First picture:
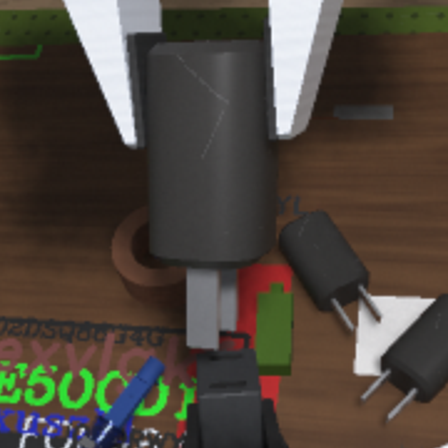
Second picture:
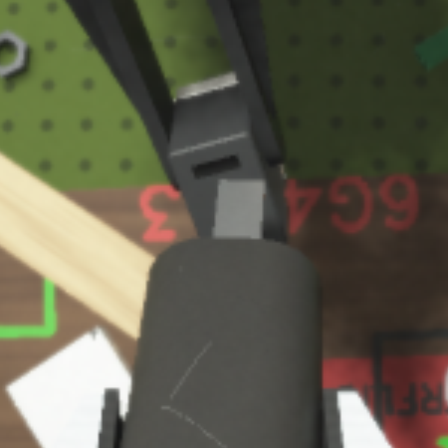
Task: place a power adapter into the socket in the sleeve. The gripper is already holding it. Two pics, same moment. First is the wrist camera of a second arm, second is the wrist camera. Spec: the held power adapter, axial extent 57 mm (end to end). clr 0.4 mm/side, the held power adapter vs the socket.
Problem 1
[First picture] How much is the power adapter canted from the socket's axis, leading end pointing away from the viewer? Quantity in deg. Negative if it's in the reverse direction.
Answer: -7

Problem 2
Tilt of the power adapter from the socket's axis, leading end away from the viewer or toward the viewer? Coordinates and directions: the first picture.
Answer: toward

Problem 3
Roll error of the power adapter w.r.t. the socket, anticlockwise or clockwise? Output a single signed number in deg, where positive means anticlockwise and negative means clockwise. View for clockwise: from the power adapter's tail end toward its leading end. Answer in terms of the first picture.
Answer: -18

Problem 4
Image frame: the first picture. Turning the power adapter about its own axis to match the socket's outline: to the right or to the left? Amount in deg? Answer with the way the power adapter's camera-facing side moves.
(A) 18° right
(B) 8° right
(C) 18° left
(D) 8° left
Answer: A

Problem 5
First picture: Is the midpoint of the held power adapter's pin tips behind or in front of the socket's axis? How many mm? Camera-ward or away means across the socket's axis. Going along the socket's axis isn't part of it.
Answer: in front, 2 mm

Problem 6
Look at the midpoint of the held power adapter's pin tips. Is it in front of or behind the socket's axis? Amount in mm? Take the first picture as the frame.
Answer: in front, 2 mm

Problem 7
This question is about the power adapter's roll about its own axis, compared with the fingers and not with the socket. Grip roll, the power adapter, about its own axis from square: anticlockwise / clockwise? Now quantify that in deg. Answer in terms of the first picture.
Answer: 0°
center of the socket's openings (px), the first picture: (227, 370)
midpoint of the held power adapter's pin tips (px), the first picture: (212, 339)
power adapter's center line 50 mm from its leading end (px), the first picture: (214, 82)
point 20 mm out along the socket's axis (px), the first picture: (220, 282)
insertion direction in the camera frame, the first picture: [0.11, 0.90, 0.42]
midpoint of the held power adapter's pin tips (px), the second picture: (241, 217)
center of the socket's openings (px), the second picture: (229, 202)
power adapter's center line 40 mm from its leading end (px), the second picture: (224, 431)
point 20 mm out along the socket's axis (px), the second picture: (226, 277)
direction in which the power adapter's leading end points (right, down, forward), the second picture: [0.06, -0.67, 0.74]
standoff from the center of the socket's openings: 8 mm
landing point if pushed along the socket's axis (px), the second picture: (241, 188)
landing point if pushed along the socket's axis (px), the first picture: (215, 375)

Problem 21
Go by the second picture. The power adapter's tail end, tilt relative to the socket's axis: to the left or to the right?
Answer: left

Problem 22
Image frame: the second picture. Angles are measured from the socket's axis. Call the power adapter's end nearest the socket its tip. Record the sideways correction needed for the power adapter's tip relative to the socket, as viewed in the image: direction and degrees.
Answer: Left, 2°
